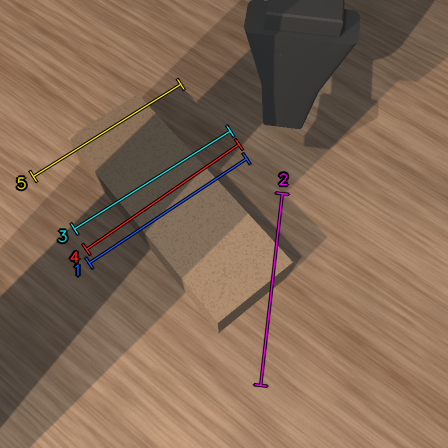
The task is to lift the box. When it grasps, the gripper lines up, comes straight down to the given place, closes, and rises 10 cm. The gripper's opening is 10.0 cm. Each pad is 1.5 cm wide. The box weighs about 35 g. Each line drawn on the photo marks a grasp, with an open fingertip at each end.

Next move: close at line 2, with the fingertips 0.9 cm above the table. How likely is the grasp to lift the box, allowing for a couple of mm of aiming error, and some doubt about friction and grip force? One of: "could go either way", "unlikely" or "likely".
unlikely

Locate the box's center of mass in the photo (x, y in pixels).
(175, 206)
